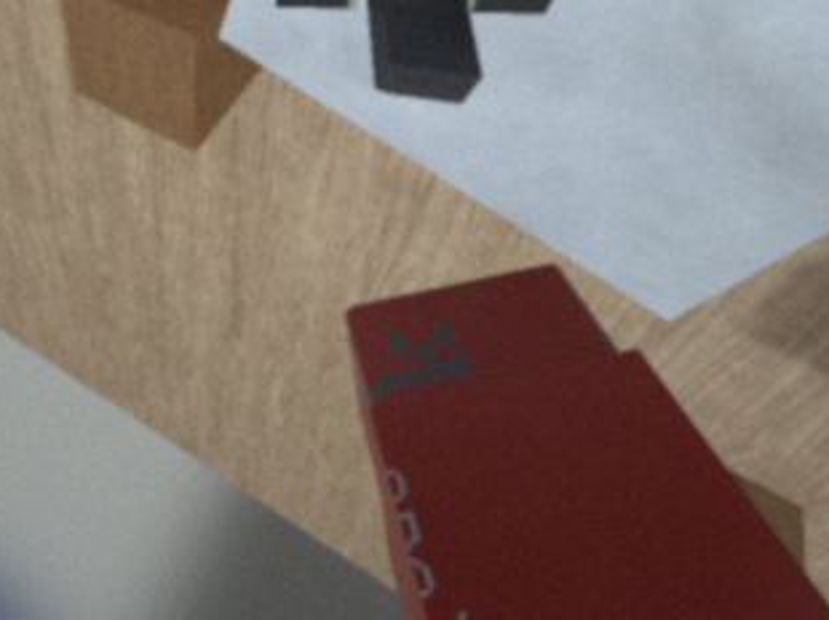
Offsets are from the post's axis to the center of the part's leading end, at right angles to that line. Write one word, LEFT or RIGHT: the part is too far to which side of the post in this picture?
LEFT
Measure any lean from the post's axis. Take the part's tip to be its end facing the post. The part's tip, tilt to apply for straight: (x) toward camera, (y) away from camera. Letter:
x
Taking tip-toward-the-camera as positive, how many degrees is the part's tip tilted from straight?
-27 degrees
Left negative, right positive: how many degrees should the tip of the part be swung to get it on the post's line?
14°
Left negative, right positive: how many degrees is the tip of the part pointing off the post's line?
-14°
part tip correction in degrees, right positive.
14
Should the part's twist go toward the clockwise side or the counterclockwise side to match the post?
clockwise
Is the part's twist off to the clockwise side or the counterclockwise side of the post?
counterclockwise
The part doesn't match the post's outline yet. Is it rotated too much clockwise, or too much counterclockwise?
It's rotated too much counterclockwise.
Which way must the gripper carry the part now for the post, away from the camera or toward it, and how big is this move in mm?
Away from the camera, 5.7 mm.
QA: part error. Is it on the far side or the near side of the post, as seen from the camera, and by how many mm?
Near side, 5.7 mm
